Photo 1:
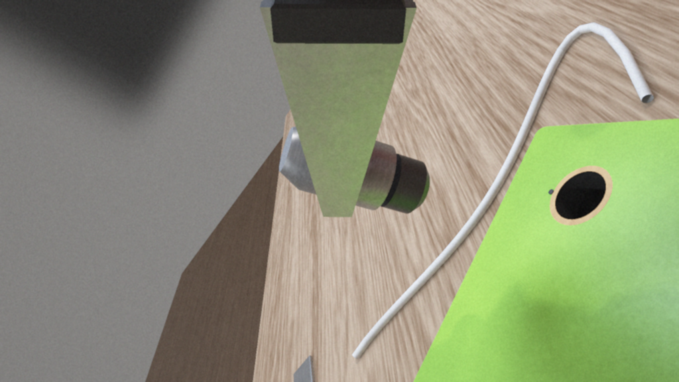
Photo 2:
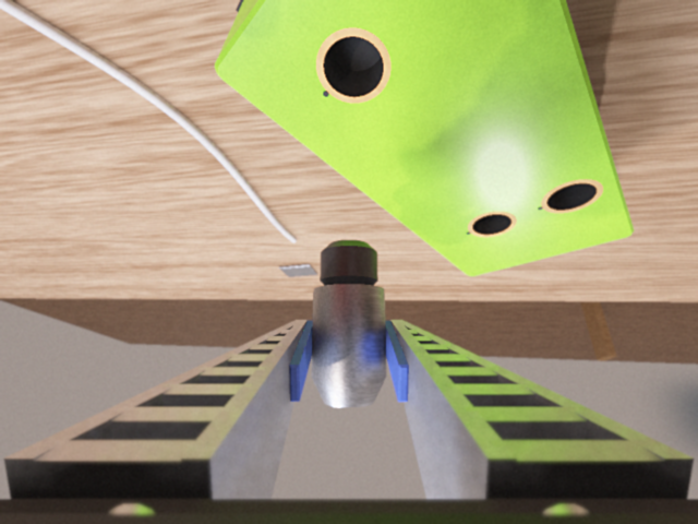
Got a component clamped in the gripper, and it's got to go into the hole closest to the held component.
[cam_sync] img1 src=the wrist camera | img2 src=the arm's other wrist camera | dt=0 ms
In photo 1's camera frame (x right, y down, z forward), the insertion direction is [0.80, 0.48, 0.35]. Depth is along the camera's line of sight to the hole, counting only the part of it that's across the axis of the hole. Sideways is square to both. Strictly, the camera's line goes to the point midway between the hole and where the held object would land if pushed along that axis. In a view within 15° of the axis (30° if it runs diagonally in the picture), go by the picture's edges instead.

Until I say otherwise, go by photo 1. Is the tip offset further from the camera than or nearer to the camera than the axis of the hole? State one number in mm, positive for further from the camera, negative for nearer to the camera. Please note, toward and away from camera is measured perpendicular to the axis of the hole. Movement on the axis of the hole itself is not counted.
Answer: 11
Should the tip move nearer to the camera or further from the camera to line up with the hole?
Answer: Nearer
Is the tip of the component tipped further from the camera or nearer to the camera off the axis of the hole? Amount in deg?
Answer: Nearer, 2.6 degrees
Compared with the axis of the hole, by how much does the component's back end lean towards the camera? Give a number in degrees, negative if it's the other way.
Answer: -2.6
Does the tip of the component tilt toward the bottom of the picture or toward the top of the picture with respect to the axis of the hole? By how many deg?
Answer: Up, 15.1 degrees
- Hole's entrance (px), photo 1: (579, 195)
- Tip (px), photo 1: (420, 189)
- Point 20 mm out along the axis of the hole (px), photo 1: (539, 164)
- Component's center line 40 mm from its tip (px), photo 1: (303, 154)
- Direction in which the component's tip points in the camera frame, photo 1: [0.93, 0.27, 0.25]
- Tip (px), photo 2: (349, 245)
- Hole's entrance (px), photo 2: (353, 69)
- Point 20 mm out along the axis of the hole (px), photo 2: (348, 114)
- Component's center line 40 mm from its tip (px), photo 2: (349, 381)
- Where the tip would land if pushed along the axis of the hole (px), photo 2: (357, 148)
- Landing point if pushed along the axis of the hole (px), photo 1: (509, 246)
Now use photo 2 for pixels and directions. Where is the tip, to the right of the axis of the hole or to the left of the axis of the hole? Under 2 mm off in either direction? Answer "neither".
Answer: Right
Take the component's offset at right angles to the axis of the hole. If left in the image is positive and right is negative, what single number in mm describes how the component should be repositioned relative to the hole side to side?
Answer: +4 mm
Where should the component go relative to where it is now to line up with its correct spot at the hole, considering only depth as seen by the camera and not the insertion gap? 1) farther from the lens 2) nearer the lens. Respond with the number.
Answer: 2
